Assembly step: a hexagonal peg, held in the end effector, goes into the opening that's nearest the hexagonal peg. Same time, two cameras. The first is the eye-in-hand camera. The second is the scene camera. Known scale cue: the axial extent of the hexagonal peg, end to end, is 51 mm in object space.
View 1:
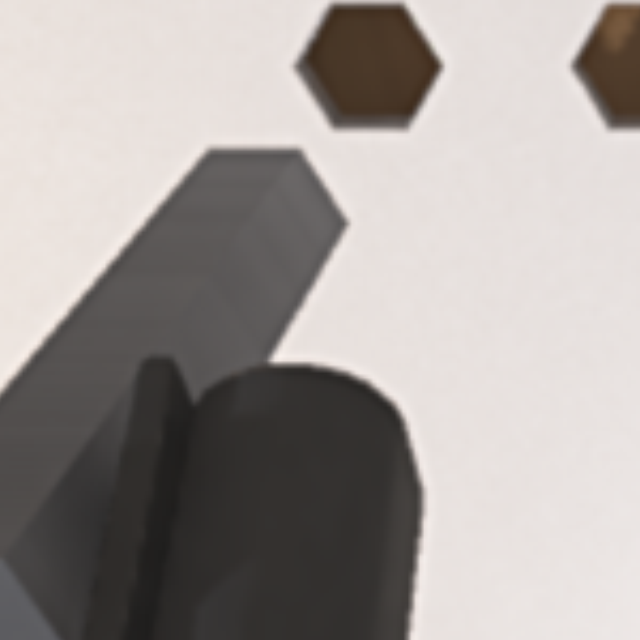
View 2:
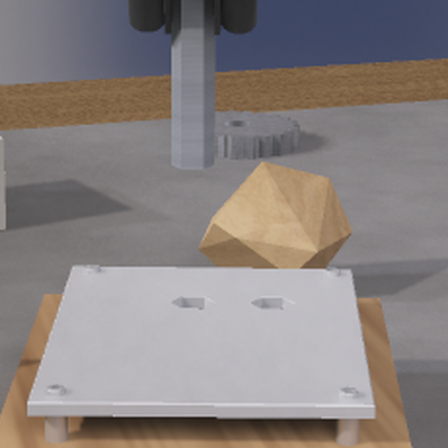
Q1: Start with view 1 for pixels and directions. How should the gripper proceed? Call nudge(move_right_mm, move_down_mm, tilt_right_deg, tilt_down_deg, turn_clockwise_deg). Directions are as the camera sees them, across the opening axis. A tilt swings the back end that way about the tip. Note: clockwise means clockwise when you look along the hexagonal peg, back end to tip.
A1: nudge(0.0, 0.0, 0, 0, 0)
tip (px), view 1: (258, 223)
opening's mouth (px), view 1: (368, 66)
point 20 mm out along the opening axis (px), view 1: (312, 147)
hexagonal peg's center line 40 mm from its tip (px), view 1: (38, 534)
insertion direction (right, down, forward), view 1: [-0.01, -0.21, 0.98]
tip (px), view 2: (192, 165)
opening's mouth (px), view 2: (192, 302)
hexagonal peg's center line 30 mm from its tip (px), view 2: (193, 42)
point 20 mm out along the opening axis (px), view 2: (192, 224)
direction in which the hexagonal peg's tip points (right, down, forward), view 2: [-0.02, 0.95, 0.31]
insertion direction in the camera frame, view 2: [-0.02, 0.95, 0.31]
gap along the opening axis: 35.1 mm
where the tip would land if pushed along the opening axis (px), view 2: (192, 302)
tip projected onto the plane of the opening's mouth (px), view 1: (368, 66)
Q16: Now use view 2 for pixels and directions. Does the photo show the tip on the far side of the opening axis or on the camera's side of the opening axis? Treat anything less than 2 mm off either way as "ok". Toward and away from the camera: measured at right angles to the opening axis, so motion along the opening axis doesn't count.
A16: ok
